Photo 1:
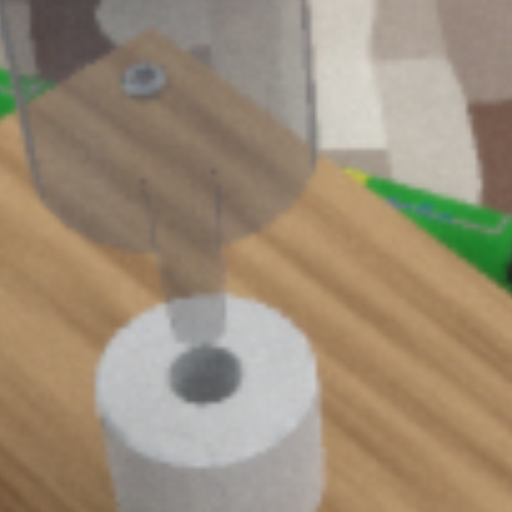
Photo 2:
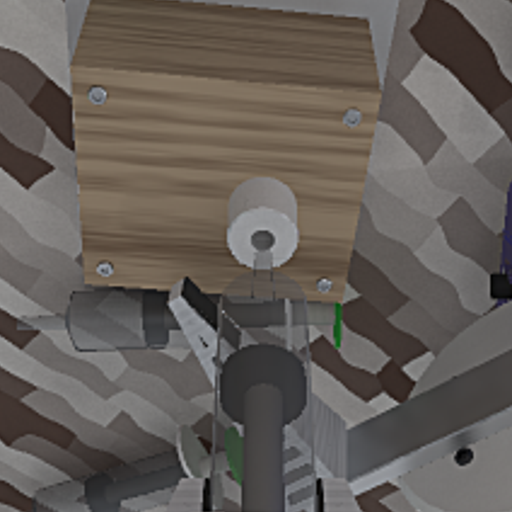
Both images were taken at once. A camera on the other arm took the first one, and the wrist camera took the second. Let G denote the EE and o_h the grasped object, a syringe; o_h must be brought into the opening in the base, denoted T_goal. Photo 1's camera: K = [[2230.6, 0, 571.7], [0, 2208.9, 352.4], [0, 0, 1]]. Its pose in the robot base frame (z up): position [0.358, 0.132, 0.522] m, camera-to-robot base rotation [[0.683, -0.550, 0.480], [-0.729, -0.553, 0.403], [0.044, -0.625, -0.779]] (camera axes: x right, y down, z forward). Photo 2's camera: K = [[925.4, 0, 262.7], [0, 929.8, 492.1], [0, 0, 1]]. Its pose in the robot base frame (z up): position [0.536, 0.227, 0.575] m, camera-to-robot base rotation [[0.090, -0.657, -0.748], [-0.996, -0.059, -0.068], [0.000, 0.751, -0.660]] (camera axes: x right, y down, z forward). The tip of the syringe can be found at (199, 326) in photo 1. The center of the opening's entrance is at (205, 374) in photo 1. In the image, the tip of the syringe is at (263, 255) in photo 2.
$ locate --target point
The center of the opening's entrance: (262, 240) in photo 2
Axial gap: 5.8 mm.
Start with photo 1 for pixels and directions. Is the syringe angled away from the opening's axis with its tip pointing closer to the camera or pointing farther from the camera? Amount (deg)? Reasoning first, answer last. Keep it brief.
If it were straight, the syringe would be seen about 40° from end-on
It's seen about 40° from end-on
Its tail end leans 40 - 40 = 0°
Answer: 0°
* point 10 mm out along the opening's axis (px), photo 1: (193, 286)
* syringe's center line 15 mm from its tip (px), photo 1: (179, 182)
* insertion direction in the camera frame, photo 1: [-0.04, 0.63, 0.78]
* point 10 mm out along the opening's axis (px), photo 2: (262, 266)
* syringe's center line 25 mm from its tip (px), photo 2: (263, 327)
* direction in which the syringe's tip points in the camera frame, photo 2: [0.00, -0.75, 0.66]
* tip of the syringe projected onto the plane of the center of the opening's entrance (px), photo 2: (263, 240)
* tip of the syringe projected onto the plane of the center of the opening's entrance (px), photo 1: (206, 376)

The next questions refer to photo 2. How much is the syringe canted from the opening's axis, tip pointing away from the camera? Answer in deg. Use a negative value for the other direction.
0
